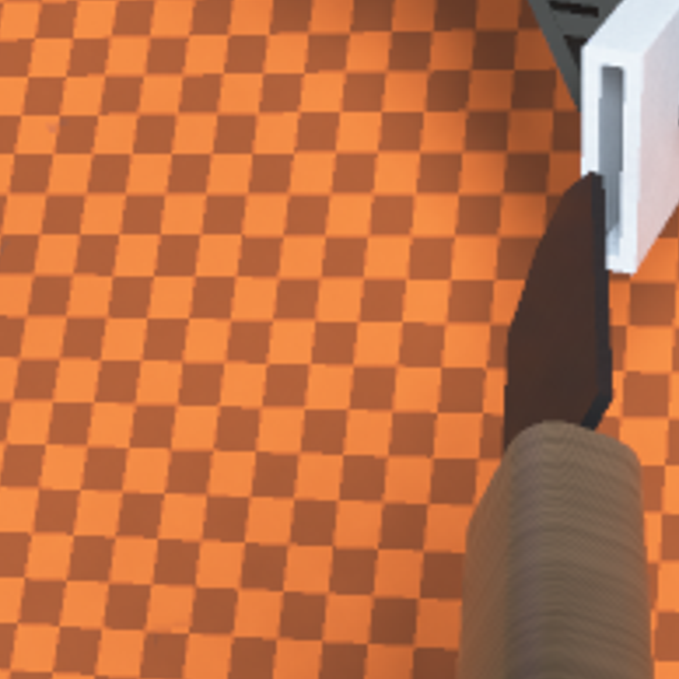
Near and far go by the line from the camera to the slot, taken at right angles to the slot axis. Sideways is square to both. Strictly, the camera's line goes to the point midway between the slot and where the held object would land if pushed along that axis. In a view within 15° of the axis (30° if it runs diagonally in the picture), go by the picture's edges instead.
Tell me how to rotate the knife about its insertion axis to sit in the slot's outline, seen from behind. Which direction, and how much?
Counterclockwise, 24 degrees
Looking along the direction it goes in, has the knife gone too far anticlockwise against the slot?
No
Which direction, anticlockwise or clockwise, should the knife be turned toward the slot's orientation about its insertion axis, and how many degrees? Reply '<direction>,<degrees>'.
anticlockwise,24
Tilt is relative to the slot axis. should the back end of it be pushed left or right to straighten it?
left
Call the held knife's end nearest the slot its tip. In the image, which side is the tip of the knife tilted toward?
Left
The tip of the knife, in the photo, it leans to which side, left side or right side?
left
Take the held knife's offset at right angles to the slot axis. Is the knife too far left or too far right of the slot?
left
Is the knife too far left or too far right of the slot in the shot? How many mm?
Left, 1 mm
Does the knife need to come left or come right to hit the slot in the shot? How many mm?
Right, 1 mm
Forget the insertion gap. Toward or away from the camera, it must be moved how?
Toward the camera
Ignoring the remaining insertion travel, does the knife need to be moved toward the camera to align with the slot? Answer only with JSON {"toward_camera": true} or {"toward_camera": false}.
{"toward_camera": true}
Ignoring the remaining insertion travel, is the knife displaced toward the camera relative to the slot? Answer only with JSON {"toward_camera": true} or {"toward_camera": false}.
{"toward_camera": false}
